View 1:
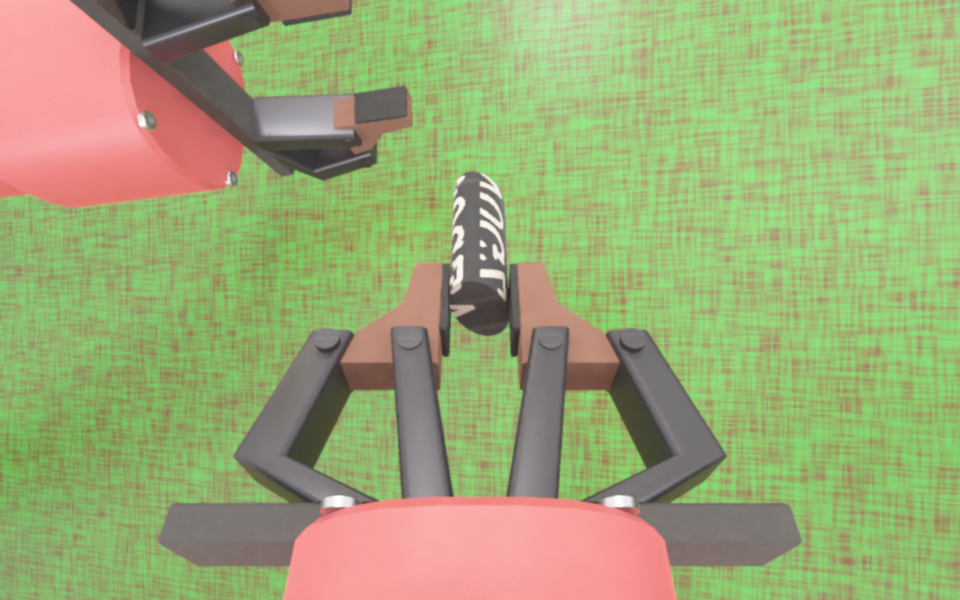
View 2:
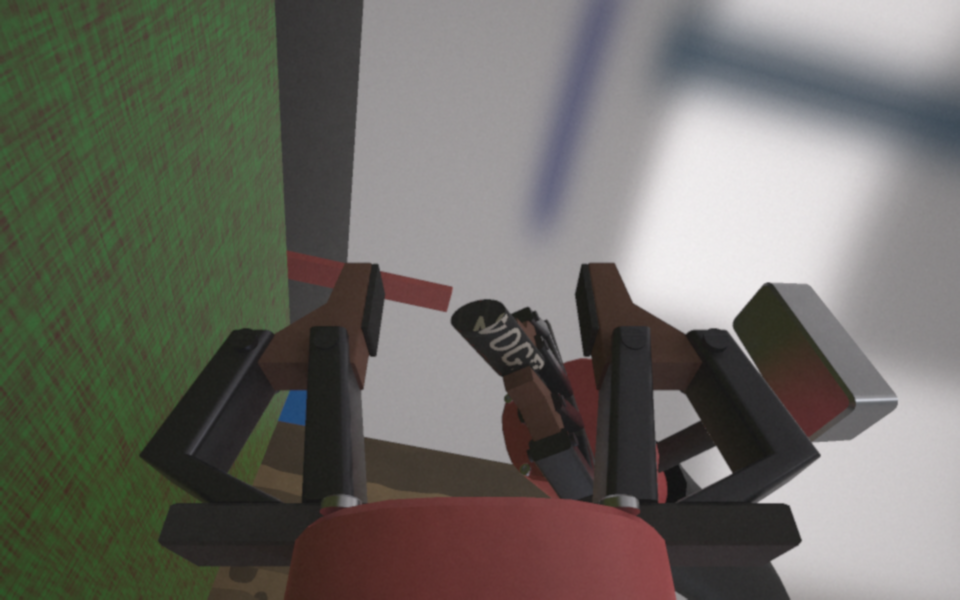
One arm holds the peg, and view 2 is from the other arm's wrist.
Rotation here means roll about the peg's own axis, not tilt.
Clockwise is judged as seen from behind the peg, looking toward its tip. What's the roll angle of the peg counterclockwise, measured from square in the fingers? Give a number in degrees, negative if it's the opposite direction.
18

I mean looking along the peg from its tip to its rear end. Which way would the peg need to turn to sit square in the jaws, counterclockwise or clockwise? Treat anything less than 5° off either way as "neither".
counterclockwise

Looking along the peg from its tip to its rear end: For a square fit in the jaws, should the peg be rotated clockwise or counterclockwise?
counterclockwise
